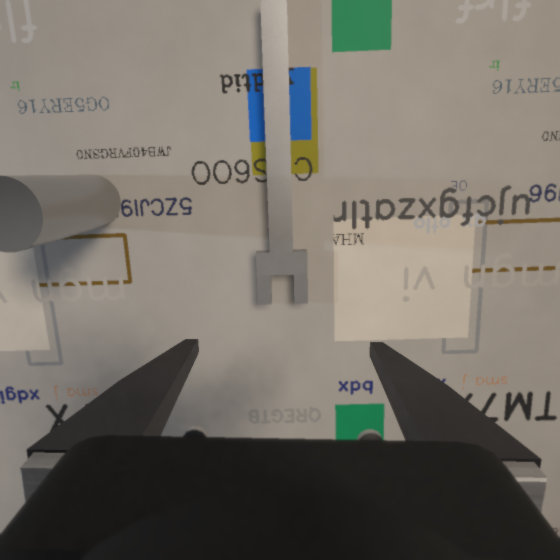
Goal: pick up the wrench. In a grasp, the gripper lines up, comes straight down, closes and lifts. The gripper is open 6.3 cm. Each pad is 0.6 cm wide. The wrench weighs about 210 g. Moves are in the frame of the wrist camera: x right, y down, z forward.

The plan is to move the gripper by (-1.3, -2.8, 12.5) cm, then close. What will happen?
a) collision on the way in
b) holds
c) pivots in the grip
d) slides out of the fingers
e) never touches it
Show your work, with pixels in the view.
Open fingertips: (213, 274) and (310, 275)
Their height above the table: 0.5 cm
Way in: clear.
The fingers overlap it by 0.3 cm from their tips.
Width at the pads: 3.2 cm
Once gripped, the pads press on it head-on.
Weight: about 210 g
Center of mass: (279, 176), 6.2 cm horizontally from the middle of where it's gripped
The pads can hold that.
Answer: b
